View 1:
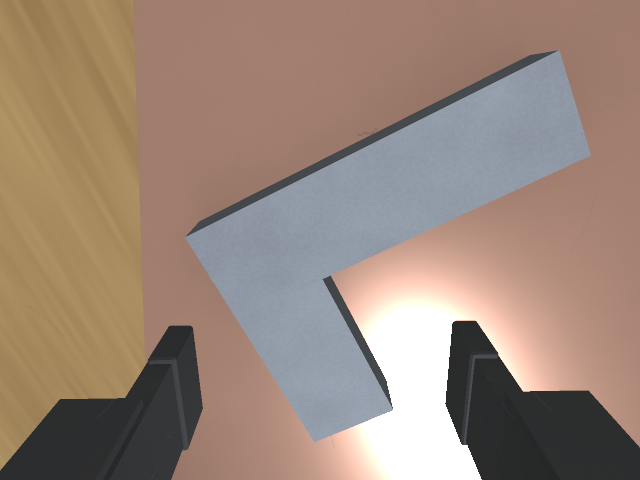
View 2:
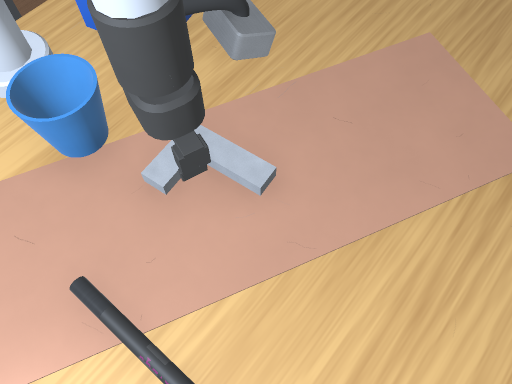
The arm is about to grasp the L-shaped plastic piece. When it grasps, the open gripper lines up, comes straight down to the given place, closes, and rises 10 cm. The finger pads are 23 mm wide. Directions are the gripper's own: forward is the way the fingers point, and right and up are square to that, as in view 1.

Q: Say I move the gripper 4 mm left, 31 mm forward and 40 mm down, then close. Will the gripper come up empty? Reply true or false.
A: false

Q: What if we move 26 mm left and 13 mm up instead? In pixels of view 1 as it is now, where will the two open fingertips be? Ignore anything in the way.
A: (90, 326) and (349, 321)
